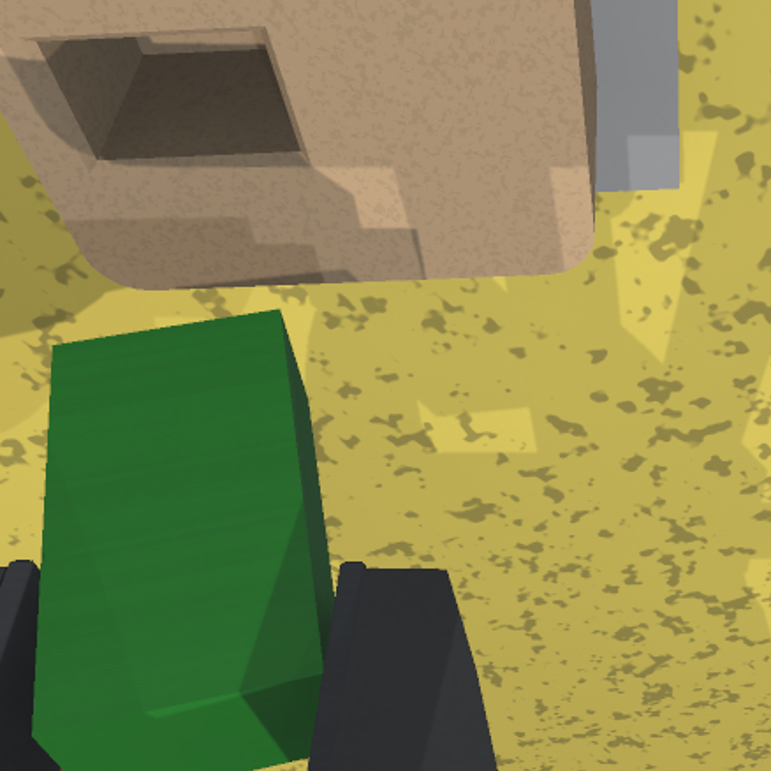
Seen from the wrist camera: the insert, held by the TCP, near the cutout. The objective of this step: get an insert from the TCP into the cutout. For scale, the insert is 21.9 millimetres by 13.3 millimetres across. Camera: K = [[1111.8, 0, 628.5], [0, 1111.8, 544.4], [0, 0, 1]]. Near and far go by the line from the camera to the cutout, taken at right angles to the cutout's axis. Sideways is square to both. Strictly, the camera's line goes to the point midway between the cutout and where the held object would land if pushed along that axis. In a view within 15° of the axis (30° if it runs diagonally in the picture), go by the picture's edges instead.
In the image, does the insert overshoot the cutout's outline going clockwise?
Yes.
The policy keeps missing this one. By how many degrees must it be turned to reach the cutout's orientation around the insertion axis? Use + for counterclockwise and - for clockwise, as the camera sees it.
4°
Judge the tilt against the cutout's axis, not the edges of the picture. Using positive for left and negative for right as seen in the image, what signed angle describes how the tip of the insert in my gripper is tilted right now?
12°
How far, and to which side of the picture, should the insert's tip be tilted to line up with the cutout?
12° to the right
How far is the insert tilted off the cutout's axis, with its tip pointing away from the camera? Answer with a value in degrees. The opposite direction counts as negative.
8
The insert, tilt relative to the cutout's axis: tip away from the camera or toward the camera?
Away
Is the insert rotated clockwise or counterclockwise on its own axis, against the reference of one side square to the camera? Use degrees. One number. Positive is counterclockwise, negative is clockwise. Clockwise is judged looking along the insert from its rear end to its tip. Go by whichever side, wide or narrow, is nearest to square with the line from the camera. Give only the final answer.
15
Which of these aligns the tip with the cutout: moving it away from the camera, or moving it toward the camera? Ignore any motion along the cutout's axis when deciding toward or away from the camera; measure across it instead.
Toward
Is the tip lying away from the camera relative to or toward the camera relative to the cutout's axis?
Away
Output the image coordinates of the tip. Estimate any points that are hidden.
[188, 374]
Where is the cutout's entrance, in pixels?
[172, 104]
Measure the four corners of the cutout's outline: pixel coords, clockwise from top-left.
[33, 47], [258, 36], [299, 157], [94, 166]
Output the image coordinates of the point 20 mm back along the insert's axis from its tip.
[195, 521]
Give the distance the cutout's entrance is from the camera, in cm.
13.1 cm
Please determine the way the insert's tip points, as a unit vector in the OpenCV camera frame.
[-0.26, -0.78, 0.57]
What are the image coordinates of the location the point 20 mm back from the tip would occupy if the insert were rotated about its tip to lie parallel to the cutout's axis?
[141, 529]
